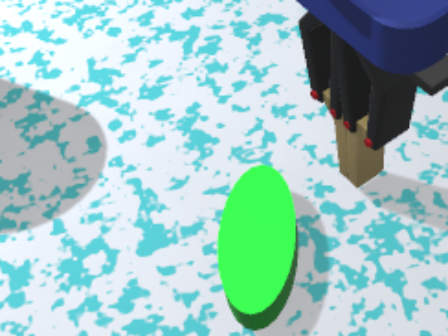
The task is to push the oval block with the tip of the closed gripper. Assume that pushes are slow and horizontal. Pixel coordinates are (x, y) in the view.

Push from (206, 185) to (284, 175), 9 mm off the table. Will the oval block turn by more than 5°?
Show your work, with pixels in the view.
In the view, it goes mostly right.
The center of mass is at (258, 243).
The push's line passes above the center of mass.
Pushing right, above the center of mass, turns it clockwise.
Answer: Yes.
